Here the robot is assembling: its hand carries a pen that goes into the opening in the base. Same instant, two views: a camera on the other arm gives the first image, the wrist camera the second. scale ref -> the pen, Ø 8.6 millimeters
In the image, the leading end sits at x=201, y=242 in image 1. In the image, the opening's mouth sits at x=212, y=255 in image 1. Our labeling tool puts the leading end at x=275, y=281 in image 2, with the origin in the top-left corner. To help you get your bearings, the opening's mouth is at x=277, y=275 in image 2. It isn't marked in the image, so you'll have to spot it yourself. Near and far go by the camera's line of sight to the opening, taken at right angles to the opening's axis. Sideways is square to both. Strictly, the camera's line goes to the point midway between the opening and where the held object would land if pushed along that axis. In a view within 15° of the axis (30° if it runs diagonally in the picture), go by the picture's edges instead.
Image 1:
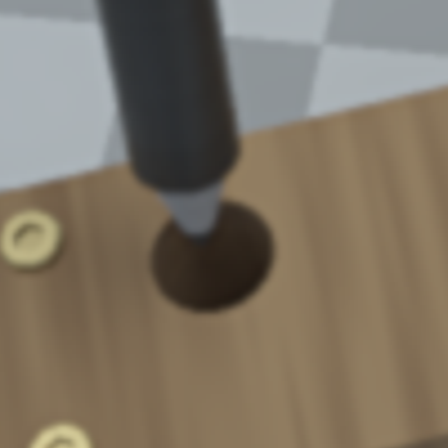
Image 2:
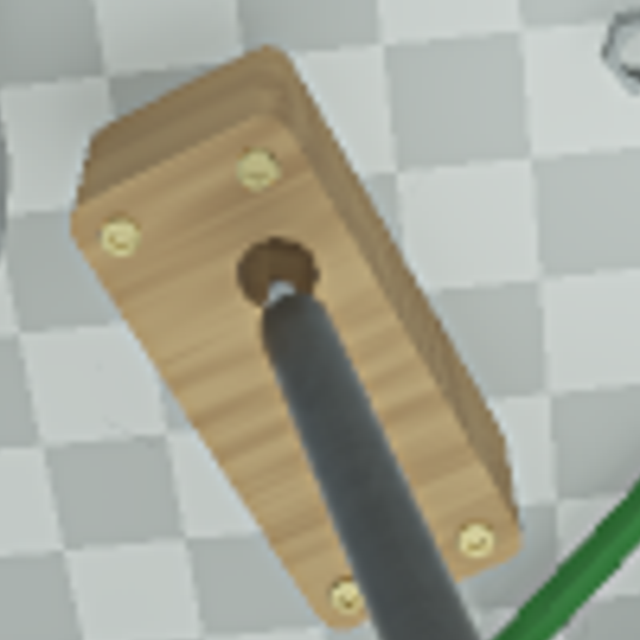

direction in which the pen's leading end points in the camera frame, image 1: [-0.02, 0.68, 0.73]

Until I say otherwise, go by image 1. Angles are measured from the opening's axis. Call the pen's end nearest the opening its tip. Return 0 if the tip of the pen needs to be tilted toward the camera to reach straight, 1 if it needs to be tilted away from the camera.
1

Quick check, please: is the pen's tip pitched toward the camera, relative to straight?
Yes
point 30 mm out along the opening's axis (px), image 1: x=137, y=71

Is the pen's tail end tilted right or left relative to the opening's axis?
right

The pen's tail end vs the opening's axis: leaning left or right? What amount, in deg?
7 degrees right

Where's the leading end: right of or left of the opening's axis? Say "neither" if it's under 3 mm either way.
neither
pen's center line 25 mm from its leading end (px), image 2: x=318, y=382
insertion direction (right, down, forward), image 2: [-0.02, -0.44, 0.90]
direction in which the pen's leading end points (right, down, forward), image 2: [-0.21, -0.44, 0.87]
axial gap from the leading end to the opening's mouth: 2.7 mm
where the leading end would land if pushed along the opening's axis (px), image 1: x=207, y=256
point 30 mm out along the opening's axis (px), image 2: x=274, y=397
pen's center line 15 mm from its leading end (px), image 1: x=179, y=121
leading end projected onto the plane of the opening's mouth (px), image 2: x=276, y=272
